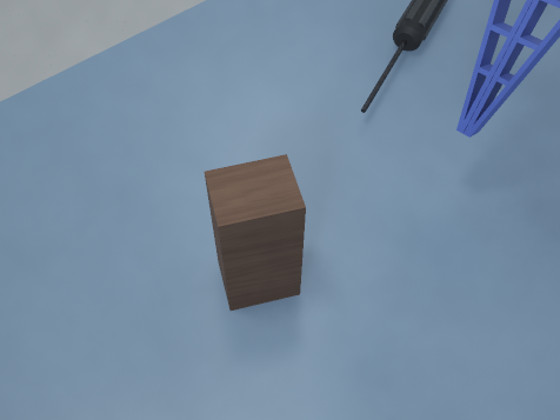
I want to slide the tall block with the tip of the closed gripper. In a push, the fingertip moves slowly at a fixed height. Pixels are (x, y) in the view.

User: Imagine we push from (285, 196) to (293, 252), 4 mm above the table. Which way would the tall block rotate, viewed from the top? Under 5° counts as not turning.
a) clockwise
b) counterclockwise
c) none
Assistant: a
